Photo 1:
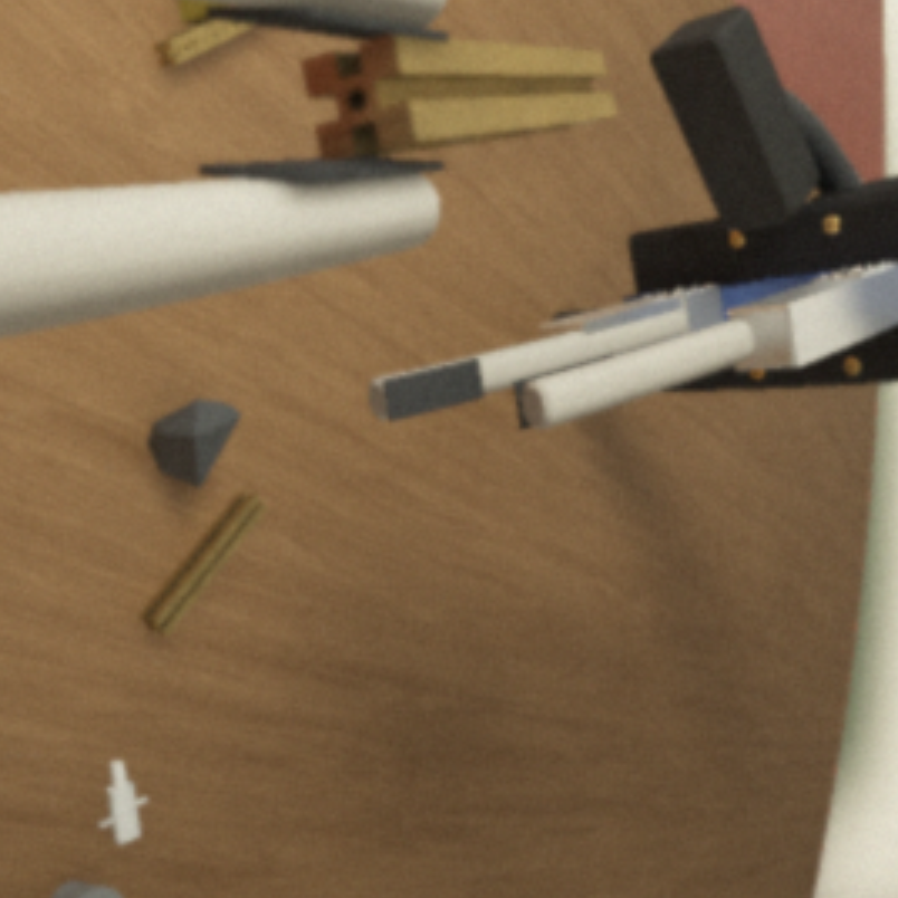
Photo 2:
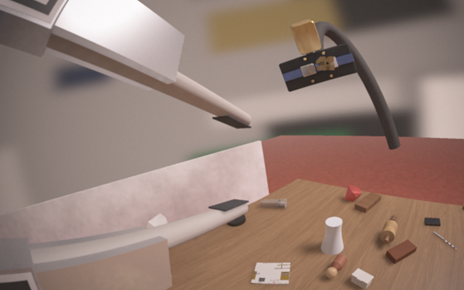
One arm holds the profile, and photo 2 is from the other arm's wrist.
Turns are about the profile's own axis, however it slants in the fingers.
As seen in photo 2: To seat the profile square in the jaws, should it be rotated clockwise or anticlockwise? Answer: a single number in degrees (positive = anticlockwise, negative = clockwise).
16
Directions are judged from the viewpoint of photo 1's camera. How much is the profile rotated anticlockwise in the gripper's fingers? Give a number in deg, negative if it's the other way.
16
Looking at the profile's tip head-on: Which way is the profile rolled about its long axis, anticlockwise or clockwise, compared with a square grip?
clockwise
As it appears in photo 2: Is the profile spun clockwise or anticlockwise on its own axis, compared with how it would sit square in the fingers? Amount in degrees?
clockwise, 16°
